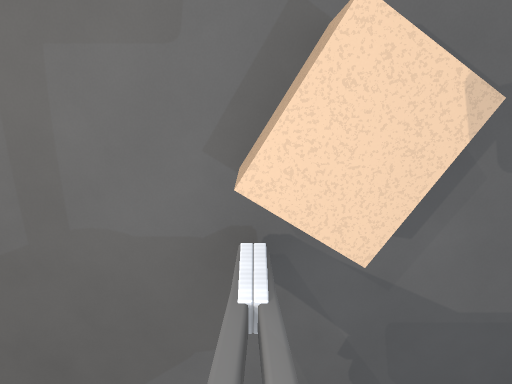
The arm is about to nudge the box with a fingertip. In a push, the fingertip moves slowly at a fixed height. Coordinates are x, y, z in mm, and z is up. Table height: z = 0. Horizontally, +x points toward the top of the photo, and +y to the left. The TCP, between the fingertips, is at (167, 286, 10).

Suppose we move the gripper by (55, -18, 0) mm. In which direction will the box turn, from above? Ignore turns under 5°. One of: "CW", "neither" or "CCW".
CW
